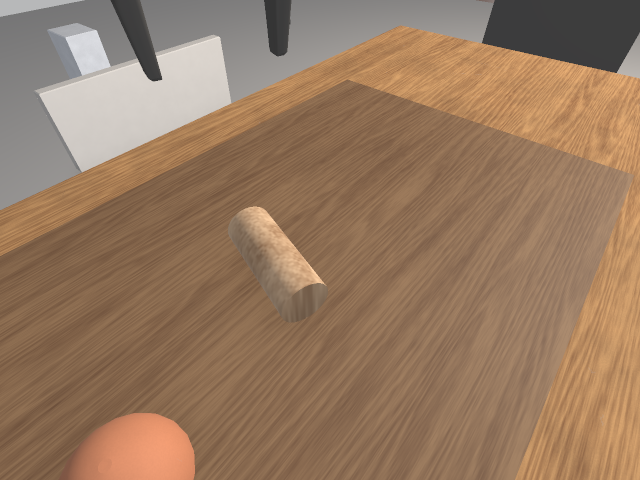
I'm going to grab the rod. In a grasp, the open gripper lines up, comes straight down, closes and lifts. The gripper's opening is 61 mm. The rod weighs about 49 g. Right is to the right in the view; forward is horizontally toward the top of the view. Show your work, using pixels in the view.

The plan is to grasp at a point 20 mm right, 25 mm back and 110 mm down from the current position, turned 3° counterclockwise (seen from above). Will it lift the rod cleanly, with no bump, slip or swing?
Open fingertips: [231, 265] and [309, 229]
Their height above the table: 31 mm
Way in: clear.
The fingers overlap it by 3 mm from their tips.
They meet a corner or a slope.
That's too steep for friction to hold.
Answer: No.
